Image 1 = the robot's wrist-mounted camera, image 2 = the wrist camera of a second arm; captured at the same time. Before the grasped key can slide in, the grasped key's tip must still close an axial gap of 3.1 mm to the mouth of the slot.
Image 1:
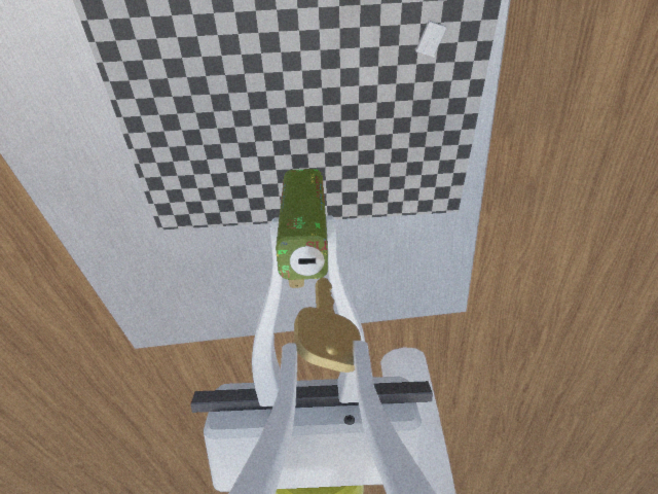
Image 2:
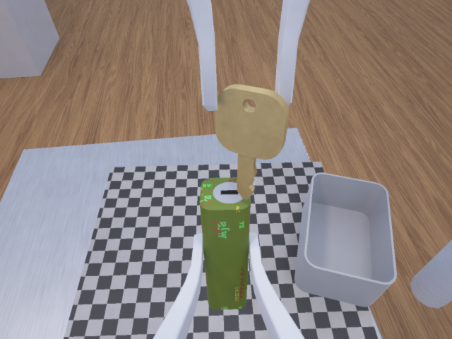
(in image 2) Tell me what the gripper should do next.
Twist the grasped key 25° counterclockwise, as seen from its tail end. Shift the grasped key 6 mm left and 6 mm away from the camera. Then push it straight in.
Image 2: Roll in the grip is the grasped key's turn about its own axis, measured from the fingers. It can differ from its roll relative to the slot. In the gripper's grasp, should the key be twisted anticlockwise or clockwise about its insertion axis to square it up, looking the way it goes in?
Anticlockwise
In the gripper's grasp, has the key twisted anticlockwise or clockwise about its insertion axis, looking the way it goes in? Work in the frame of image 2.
Clockwise
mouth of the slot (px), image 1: [307, 261]
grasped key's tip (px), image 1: [323, 280]
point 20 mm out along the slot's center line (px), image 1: [307, 295]
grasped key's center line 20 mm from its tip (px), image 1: [326, 317]
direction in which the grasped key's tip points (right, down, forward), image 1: [-0.05, -0.53, 0.85]
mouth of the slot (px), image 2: [229, 192]
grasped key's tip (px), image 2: [246, 197]
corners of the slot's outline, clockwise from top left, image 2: [220, 190], [238, 190], [238, 194], [220, 194]
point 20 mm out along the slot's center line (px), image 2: [229, 146]
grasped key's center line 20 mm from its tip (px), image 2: [248, 149]
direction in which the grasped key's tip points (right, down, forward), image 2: [0.00, 0.79, 0.61]
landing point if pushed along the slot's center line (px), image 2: [245, 203]
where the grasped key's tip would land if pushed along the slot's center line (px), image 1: [323, 275]
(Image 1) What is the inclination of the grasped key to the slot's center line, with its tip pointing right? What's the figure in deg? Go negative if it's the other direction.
-1
